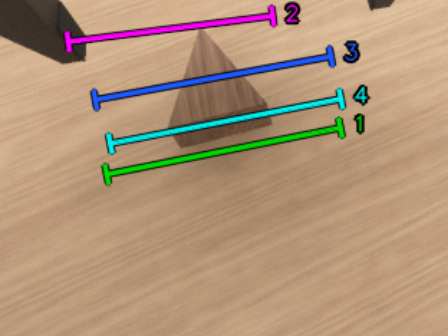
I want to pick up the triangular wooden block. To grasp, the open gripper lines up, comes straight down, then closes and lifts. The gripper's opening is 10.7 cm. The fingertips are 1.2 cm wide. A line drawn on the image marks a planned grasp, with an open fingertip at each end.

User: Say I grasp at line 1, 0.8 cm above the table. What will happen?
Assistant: The fingers miss it, and close on air.
